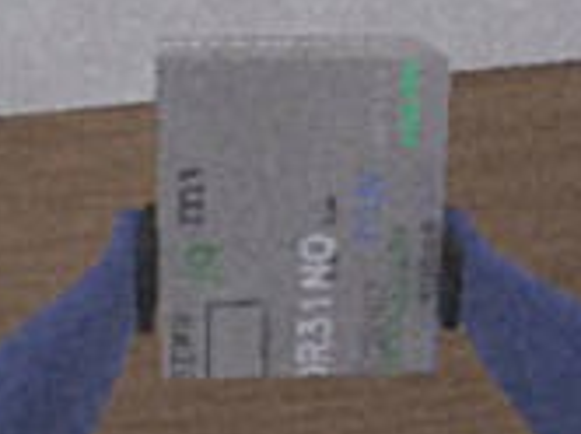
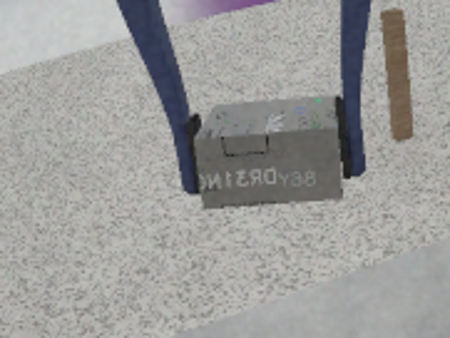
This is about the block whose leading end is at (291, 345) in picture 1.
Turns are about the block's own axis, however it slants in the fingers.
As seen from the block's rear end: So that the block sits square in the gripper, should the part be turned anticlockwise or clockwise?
Clockwise
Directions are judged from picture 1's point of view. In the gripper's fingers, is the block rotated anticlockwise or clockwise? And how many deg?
2° anticlockwise
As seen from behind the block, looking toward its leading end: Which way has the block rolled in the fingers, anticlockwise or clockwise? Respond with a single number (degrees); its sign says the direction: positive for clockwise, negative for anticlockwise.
-2
